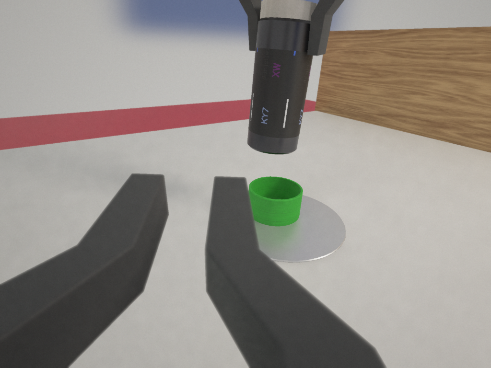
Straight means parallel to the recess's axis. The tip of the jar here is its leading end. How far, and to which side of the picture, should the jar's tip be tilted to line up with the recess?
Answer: 3° to the right
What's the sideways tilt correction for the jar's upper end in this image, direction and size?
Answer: Left, 3°
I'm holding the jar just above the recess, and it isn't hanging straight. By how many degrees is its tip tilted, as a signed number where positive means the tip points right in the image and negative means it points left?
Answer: -3°
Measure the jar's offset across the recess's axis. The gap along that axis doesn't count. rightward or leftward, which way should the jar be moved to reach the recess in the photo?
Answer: rightward
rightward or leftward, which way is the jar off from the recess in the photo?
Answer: leftward
